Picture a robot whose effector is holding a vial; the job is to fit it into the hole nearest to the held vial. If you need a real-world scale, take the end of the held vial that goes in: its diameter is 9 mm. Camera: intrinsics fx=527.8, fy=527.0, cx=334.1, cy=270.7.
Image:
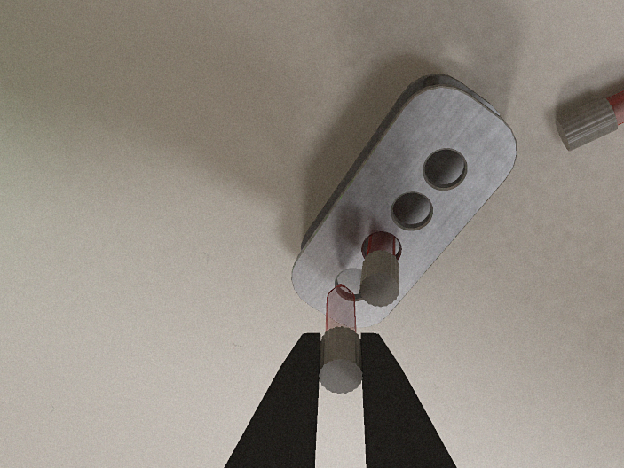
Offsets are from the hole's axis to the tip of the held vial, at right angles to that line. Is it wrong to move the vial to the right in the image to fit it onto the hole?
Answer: No

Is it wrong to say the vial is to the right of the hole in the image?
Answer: Yes

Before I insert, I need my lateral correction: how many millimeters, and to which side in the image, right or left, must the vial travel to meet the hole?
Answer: 4 mm, right

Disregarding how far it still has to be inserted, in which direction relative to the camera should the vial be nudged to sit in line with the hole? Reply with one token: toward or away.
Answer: away

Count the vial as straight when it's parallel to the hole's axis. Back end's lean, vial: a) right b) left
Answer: a

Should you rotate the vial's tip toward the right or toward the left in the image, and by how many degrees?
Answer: Toward the right, 5°
